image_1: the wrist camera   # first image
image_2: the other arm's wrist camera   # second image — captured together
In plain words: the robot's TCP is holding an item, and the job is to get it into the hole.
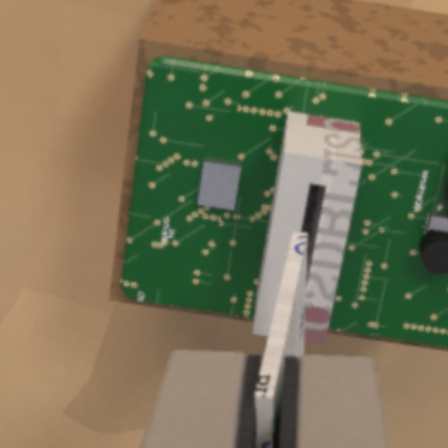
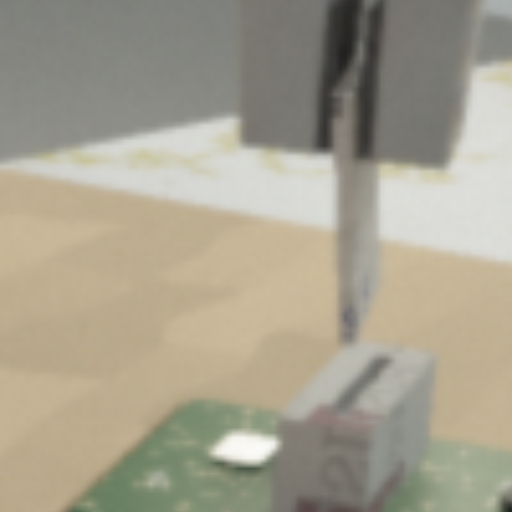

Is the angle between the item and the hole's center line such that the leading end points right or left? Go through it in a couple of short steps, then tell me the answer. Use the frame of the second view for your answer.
Leading end at (360, 315)
30 mm back along its center line: (355, 85)
If it were straight, that would be at (381, 85)
The difference has a component of 25.6 px left
At about 8.07 px/mm, that's 25.6 / 8.07 = 3.2 mm
Its back end leans asin(3.2 / 30) = 6° that way, so its leading end points right
Answer: Right

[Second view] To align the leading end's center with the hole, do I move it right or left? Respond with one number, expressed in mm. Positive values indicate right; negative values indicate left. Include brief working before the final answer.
Leading end at (360, 315), hole at (361, 383)
Gap along the axis ≈ 9.7 mm
Pushed straight in, it lands at (354, 386)
Its miss has a component of 7.1 px left
Scale that way ≈ 7.8 px/mm
Offset = 7.1 / 7.8 = 0.9 mm
Answer: 0.9

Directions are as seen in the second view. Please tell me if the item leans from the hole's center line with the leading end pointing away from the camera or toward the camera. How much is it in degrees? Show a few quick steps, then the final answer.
If it were straight, the item would be seen about 73° from end-on
It's seen about 71° from end-on
Its back end leans 73 - 71 = 2° toward the camera, so its leading end points away from the camera
Answer: 2° away

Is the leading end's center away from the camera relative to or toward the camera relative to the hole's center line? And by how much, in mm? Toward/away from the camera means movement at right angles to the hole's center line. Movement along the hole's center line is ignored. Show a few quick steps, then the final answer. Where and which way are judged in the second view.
The second view: leading end at (360, 315), hole at (361, 383)
The first view: leading end at (298, 299), hole at (305, 251)
Let g be the gap along the axis, d the offset away from the second view's camera, and s the offset to the right in the second view
s ≈ -0.9 mm
In the second view it looks 8.6 mm out along the axis: 0.95 g + 0.33 d = 8.6
In the first view it looks 6.9 mm out along the axis: 0.56 g - 0.82 d - 0.1 s = 6.9
Solving: g = 9.6 mm, d = -1.7 mm
Answer: 1.7 mm toward

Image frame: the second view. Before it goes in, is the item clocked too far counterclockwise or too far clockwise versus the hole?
counterclockwise

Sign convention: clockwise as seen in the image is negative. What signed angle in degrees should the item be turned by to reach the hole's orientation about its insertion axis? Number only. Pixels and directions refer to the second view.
-8
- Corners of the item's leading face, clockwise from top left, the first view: (293, 230), (307, 232), (303, 363), (289, 362)
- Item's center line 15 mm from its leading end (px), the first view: (283, 371)
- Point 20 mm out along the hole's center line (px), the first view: (301, 335)
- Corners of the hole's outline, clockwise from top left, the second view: (376, 354), (395, 357), (345, 414), (325, 410)
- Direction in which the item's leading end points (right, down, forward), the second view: [0.00, 0.97, 0.26]
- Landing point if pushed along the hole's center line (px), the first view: (300, 260)

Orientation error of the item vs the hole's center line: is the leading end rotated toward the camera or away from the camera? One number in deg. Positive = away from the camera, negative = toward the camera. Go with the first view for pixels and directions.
-2

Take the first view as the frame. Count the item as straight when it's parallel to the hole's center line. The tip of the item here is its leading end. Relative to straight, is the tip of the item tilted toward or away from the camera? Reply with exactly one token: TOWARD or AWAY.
TOWARD
